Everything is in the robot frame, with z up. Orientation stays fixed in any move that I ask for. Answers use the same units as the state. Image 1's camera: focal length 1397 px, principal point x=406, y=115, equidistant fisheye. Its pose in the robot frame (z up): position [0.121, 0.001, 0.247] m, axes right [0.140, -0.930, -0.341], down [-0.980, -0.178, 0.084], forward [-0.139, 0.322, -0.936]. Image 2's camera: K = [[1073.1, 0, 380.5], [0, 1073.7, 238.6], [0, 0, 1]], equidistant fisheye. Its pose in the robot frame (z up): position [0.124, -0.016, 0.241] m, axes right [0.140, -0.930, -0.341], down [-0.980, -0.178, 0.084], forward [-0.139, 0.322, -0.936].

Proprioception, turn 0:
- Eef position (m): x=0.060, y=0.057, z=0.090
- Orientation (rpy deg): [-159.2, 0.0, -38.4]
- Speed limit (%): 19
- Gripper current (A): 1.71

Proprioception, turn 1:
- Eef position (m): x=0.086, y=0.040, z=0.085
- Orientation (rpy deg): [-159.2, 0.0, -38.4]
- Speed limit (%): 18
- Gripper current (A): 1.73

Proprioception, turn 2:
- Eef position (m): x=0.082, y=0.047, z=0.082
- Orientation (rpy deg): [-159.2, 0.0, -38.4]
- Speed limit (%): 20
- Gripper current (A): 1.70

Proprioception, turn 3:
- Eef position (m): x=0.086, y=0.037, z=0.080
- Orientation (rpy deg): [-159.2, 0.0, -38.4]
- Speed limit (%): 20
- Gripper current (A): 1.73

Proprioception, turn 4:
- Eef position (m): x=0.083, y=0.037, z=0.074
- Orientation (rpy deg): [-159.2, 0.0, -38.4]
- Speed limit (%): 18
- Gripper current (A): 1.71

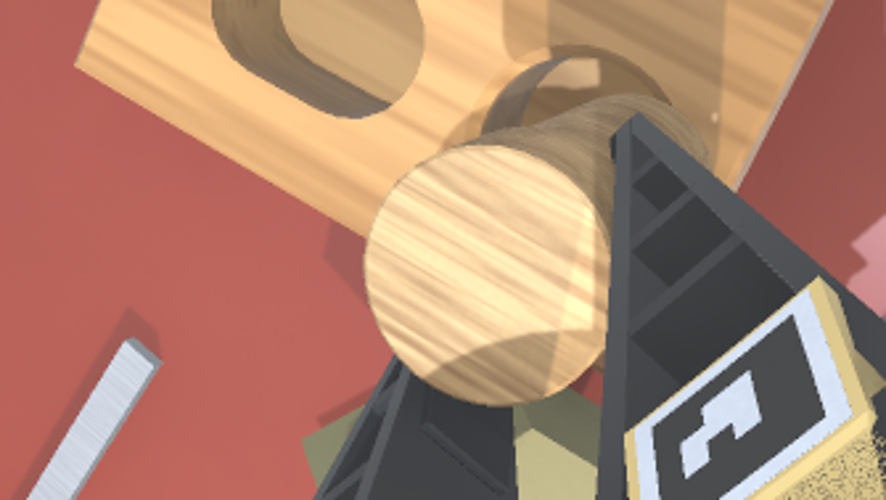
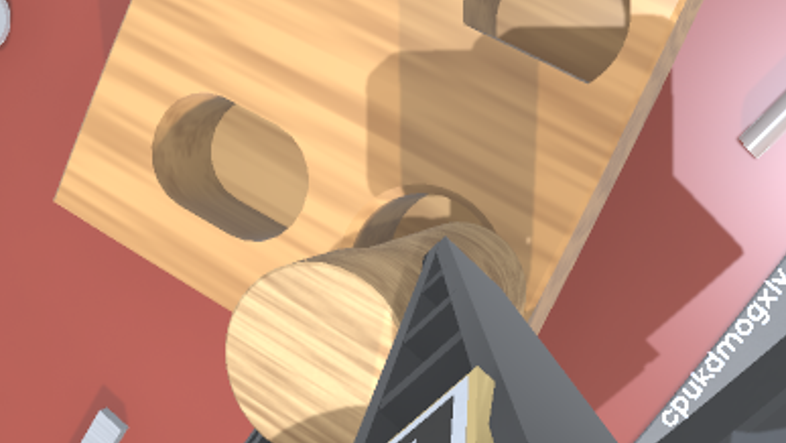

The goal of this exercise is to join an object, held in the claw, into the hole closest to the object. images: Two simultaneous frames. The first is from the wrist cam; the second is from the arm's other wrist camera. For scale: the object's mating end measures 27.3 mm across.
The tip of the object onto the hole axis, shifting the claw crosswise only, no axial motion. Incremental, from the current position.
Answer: x=0.001, y=0.010, z=0.000
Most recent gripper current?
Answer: 1.71 A
